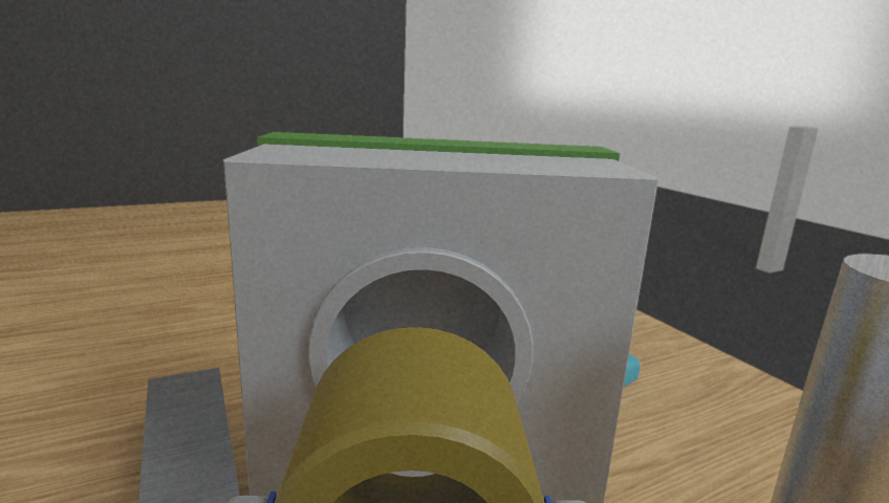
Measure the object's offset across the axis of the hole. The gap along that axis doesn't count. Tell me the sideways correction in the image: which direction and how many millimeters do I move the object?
Right, 1.2 mm
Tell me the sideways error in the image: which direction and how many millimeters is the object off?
Left, 1.2 mm
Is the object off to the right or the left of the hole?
It's off to the left.
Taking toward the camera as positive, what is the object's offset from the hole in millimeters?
-2.1 mm
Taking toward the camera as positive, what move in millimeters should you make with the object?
2.1 mm
